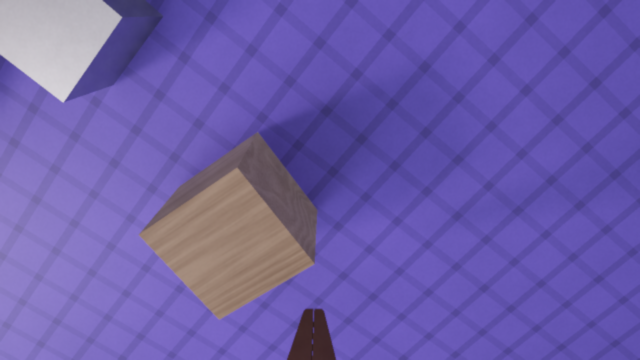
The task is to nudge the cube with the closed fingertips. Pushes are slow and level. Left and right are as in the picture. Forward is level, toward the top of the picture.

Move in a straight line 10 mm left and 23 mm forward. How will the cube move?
It slides, and turns counterclockwise by about 15° (seen from above).
